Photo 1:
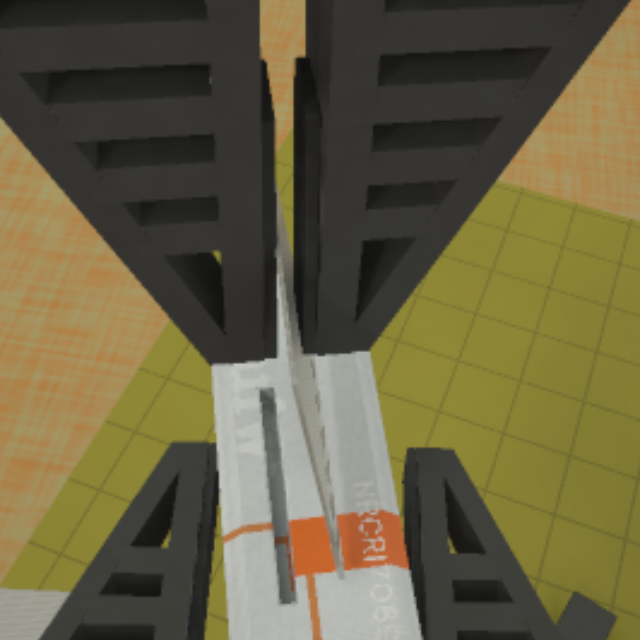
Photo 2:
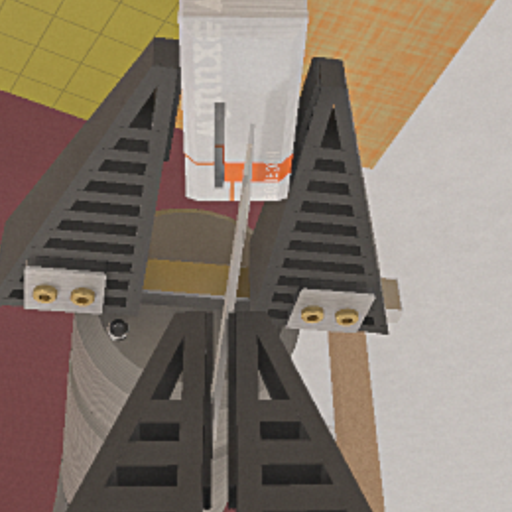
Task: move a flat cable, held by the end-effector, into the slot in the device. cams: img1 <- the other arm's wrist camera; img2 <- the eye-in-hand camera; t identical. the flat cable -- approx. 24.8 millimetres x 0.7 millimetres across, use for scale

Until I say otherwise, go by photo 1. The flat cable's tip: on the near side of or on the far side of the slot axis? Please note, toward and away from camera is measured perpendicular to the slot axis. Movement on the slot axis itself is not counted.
far side

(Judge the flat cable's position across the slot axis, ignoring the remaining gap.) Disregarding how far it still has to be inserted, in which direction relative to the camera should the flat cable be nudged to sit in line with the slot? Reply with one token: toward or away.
toward

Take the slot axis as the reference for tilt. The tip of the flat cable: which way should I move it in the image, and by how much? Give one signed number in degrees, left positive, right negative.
7.2°

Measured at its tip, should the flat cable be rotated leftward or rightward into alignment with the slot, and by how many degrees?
Leftward, 7.2°

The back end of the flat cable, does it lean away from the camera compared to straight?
No

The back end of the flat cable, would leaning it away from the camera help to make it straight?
Yes
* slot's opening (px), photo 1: [277, 486]
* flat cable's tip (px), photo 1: [326, 467]
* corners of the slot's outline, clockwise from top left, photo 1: [259, 387], [274, 386], [297, 601], [280, 603]
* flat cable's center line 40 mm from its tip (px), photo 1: [282, 269]
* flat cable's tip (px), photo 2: [250, 163]
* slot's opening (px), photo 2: [219, 149]
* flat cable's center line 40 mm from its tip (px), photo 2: [217, 392]
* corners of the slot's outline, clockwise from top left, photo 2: [214, 103], [225, 103], [223, 189], [214, 189]
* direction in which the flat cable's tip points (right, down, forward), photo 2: [0.12, -0.79, 0.61]
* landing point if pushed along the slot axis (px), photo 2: [250, 149]
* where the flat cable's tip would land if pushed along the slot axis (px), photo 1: [325, 479]

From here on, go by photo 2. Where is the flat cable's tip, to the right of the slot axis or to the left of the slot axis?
right

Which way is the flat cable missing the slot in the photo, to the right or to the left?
It's missing it to the right.
